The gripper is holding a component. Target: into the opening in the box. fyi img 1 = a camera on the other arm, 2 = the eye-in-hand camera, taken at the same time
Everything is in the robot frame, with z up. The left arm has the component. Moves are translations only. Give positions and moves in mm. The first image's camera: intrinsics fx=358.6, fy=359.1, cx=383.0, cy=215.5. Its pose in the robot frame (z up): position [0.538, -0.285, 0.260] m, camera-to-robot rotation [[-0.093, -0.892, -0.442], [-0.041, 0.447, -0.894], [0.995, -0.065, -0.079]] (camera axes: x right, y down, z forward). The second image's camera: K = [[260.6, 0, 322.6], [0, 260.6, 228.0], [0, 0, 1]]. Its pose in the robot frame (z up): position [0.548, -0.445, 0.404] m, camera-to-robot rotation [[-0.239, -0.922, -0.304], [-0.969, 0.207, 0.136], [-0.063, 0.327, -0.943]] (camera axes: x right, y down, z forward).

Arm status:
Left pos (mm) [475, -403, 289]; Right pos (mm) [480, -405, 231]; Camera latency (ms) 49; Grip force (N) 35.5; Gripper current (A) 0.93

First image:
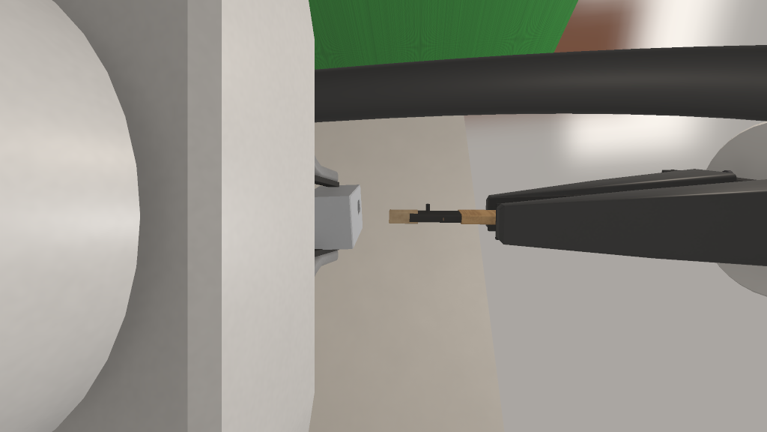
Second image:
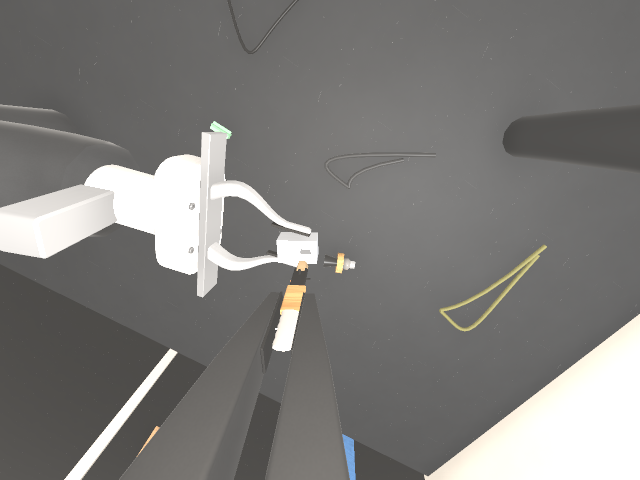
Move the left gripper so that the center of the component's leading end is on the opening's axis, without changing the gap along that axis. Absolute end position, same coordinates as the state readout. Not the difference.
[479, -404, 289]

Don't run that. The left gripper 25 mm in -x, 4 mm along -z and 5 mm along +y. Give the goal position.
[450, -398, 285]
